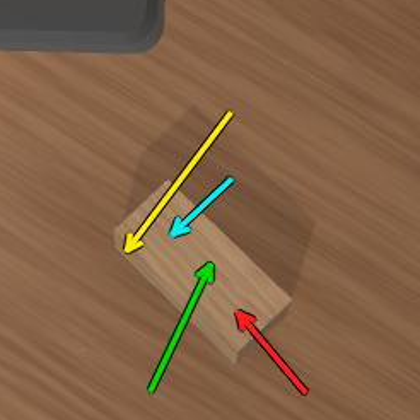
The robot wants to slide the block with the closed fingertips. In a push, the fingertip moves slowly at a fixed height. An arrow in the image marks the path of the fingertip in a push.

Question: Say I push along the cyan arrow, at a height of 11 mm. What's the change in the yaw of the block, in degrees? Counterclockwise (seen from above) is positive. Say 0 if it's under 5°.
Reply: 33
